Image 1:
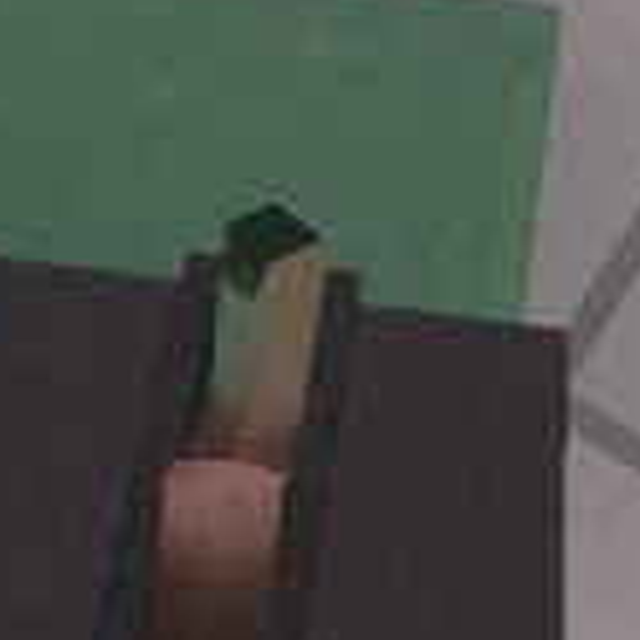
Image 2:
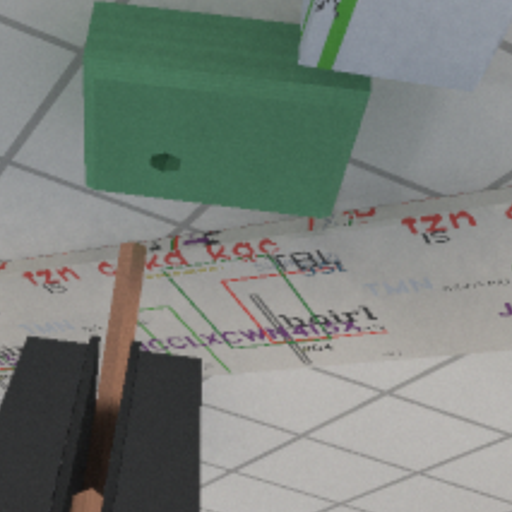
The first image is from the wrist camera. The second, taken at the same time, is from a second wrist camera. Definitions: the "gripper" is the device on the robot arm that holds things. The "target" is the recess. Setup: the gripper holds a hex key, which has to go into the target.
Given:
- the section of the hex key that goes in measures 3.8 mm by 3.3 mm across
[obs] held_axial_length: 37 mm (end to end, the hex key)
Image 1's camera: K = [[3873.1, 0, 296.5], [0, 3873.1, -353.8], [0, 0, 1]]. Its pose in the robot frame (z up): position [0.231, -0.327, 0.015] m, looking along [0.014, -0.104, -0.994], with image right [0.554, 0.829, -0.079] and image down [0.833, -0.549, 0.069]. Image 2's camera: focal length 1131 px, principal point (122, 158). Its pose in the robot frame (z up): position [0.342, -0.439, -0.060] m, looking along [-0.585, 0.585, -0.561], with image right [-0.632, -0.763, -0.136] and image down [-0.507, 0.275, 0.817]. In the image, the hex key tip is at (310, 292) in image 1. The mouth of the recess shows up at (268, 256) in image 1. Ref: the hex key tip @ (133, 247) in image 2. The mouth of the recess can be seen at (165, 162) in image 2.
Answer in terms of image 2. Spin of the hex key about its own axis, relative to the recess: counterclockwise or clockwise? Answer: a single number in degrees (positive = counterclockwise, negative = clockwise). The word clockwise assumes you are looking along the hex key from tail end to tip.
1
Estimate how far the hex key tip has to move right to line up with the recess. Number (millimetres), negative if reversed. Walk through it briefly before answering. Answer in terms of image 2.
Tip at (133, 247), recess at (165, 162)
Gap along the axis ≈ 11.9 mm
Pushed straight in, it lands at (145, 167)
Its miss has a component of 18.5 px left
Scale that way ≈ 7.78 px/mm
Offset = 18.5 / 7.78 = 2.4 mm
Answer: 2.4
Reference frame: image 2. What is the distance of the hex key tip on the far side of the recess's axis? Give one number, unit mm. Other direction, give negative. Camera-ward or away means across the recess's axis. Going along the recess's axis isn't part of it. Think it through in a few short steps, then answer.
Image 2: tip at (133, 247), recess at (165, 162)
Image 1: tip at (310, 292), recess at (268, 256)
Let g be the gap along the axis, d the offset away from image 2's camera, and s the offset to the right in image 2
s ≈ -2.4 mm
In image 2 it looks 10.9 mm out along the axis: 0.83 g + 0.56 d + 0.01 s = 10.9
In image 1 it looks 0.7 mm out along the axis: 0.24 g - 0.95 d + 0.19 s = 0.7
Solving: g = 11.9 mm, d = 1.8 mm
Answer: 1.8
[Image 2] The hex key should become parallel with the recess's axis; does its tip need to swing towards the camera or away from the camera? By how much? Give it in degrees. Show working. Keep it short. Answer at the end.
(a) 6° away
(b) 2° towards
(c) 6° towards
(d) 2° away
If it were straight, the hex key would be seen about 60° from end-on
It's seen about 62° from end-on
Its tail end leans 62 - 60 = 2° away from the camera, so its tip points towards the camera
Answer: d
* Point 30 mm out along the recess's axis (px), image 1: (191, 458)
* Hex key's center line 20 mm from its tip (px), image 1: (265, 415)
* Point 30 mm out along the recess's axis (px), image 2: (134, 380)
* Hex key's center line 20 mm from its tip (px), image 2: (111, 401)
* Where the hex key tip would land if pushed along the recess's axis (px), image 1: (332, 223)
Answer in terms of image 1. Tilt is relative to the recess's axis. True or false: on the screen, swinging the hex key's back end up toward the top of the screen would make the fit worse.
True
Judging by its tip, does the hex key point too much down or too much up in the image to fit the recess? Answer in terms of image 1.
down
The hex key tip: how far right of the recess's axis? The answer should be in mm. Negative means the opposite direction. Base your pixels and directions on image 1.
2.6
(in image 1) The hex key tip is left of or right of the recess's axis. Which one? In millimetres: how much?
Right, 2.6 mm
